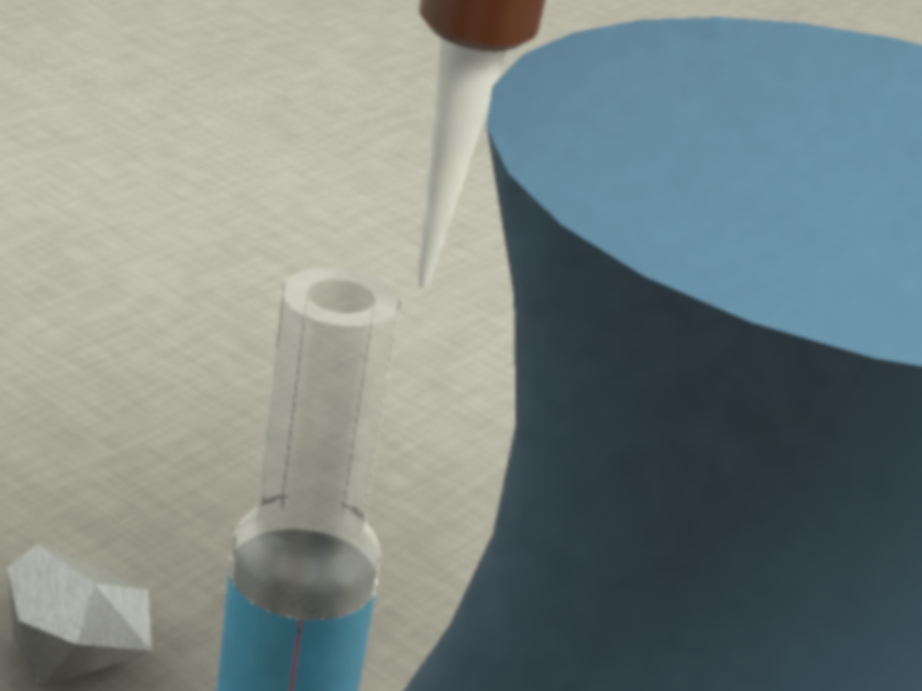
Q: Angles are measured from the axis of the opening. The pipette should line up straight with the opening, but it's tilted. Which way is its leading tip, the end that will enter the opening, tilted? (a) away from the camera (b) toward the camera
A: a

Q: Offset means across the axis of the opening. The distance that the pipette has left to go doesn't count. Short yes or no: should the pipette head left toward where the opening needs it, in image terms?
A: Yes

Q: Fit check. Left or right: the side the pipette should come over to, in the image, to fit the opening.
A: Left

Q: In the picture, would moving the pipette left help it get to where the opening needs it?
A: Yes

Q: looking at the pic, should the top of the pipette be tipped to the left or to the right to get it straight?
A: left

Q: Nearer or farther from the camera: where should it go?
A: farther
